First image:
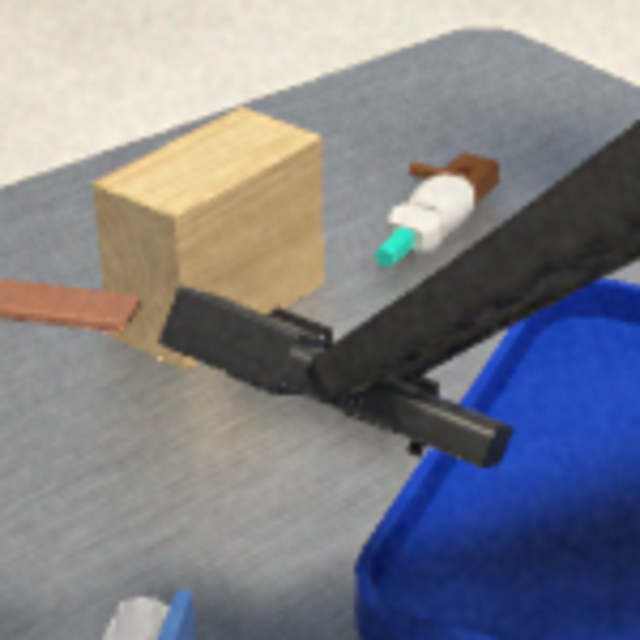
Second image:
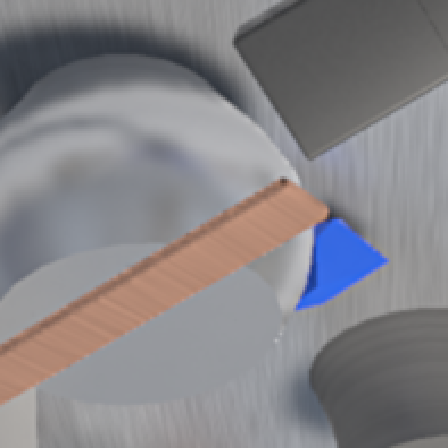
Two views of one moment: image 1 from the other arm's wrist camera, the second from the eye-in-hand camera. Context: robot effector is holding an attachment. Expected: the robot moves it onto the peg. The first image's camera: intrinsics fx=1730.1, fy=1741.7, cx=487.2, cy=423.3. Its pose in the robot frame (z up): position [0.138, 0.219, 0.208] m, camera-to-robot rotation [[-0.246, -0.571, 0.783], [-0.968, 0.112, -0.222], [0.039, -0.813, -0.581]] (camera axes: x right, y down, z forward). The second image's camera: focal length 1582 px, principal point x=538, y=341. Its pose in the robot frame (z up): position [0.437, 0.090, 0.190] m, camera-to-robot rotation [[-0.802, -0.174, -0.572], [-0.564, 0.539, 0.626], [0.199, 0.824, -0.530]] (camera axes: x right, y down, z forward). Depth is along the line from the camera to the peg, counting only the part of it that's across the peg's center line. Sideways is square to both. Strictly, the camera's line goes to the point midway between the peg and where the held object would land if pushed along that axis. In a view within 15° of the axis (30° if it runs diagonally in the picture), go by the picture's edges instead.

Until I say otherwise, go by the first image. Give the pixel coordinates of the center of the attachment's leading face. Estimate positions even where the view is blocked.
x=185, y=317

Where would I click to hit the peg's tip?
x=133, y=314

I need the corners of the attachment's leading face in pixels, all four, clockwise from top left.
x=178, y=284, x=213, y=292, x=191, y=348, x=156, y=344

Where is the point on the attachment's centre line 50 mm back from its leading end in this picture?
x=486, y=442

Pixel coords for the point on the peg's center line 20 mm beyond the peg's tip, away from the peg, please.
x=267, y=330

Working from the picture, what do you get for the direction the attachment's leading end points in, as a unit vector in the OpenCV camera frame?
[-0.92, -0.37, 0.15]

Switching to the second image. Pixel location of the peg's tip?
x=308, y=195

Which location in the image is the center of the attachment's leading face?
x=272, y=94

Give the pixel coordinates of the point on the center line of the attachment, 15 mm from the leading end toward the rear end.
x=386, y=27

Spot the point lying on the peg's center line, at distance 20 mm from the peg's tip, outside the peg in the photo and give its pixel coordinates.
x=447, y=114

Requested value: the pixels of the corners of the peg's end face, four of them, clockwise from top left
x=286, y=177, x=327, y=206, x=328, y=213, x=288, y=185

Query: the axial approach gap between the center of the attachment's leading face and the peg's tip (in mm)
4 mm

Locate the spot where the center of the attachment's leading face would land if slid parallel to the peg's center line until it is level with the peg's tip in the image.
x=243, y=112

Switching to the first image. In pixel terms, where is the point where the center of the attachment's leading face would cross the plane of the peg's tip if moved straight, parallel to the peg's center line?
x=158, y=314

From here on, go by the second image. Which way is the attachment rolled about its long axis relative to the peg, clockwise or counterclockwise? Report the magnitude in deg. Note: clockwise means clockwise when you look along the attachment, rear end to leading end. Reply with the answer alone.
clockwise, 34°

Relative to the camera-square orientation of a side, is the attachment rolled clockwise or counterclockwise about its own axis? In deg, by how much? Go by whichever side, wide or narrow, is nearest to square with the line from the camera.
counterclockwise, 8°

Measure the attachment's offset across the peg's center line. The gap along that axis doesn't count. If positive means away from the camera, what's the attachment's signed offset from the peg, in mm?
-3 mm

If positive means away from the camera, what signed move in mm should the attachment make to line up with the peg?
+3 mm

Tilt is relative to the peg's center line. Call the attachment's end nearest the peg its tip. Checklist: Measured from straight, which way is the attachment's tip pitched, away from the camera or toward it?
The tip is pitched 15° toward the camera.
